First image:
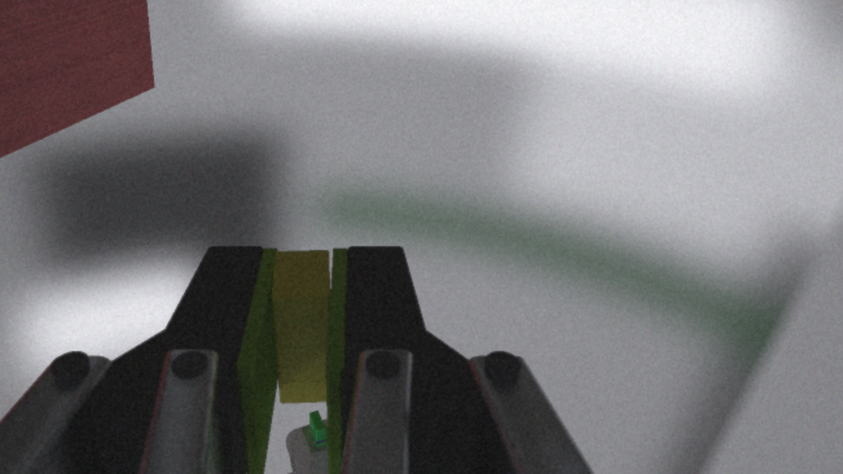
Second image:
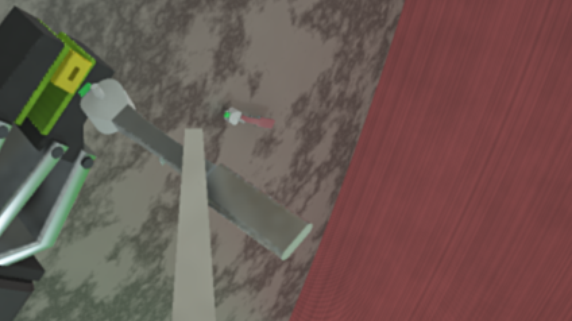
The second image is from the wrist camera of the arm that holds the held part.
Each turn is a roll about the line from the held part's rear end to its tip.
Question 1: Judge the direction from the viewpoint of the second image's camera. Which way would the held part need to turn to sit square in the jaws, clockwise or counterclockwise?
Clockwise

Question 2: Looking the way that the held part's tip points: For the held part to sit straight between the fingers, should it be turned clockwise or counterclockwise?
Clockwise
